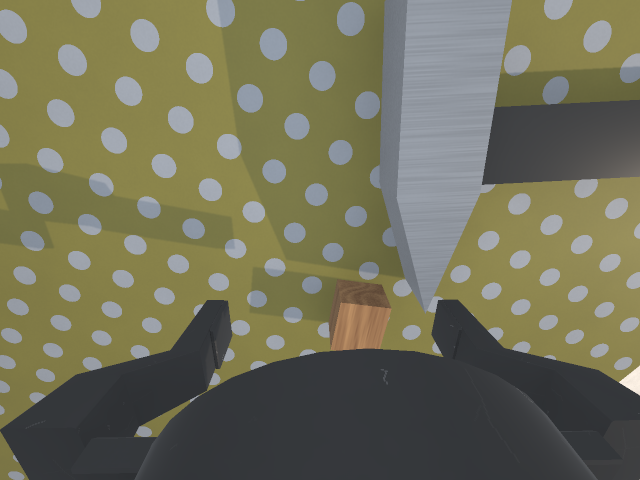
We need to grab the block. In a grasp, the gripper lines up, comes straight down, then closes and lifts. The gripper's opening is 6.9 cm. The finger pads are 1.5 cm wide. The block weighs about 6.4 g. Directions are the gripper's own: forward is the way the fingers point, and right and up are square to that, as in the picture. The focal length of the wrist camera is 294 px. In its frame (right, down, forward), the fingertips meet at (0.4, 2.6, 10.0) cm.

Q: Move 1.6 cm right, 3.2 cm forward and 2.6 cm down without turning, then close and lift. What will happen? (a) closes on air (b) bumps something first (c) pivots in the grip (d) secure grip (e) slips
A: d

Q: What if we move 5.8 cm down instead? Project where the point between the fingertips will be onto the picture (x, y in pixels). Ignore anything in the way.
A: (329, 433)

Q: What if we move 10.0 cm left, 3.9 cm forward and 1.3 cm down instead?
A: (114, 289)
